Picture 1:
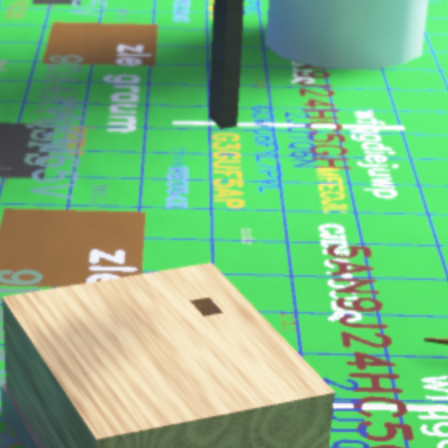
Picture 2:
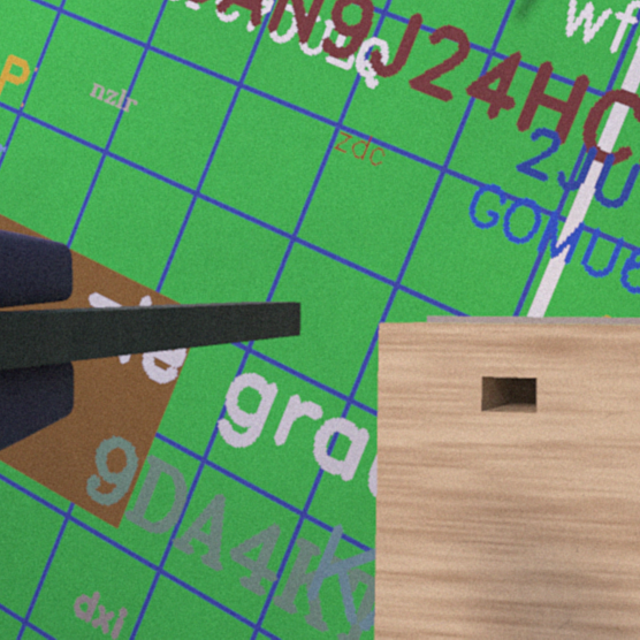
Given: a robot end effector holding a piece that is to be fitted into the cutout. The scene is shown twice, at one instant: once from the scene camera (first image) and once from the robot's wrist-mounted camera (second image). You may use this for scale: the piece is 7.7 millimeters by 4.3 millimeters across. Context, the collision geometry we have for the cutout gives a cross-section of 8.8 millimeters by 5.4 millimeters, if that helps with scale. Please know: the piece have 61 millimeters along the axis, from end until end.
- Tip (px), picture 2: (272, 318)
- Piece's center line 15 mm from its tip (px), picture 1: (225, 62)
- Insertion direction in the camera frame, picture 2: [0.30, 0.09, 0.95]
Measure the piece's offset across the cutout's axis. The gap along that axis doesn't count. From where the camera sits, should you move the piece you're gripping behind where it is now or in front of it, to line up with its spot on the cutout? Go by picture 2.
In front
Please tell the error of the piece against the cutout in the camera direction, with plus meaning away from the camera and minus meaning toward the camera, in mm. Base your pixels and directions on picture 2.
+19.2 mm
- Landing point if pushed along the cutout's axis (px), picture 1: (215, 264)
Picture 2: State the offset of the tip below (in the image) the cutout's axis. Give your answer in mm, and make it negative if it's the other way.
-13.8
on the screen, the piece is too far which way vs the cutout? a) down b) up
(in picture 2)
b
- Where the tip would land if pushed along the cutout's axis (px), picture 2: (384, 317)
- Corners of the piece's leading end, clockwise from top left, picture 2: (245, 301), (300, 301), (300, 335), (244, 335)
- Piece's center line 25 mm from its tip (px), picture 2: (177, 325)
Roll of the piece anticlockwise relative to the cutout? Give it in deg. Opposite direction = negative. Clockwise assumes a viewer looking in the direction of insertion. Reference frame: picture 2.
0
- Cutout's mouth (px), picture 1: (206, 306)
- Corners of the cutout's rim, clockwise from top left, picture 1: (189, 300), (209, 297), (223, 313), (203, 316)
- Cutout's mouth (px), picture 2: (508, 394)
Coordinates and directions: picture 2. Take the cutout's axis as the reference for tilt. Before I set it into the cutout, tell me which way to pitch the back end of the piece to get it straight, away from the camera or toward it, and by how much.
Away from the camera by 3°
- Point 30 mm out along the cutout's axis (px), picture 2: (444, 409)
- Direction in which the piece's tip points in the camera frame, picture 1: [-0.01, 0.80, 0.60]
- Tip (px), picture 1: (222, 121)
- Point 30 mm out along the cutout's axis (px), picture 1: (211, 192)
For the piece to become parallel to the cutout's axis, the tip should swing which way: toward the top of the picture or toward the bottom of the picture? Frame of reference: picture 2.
Down
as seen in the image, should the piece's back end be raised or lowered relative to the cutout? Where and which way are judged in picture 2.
it should be raised.
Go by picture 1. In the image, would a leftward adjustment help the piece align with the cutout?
Yes
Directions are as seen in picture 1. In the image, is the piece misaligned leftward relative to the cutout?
No
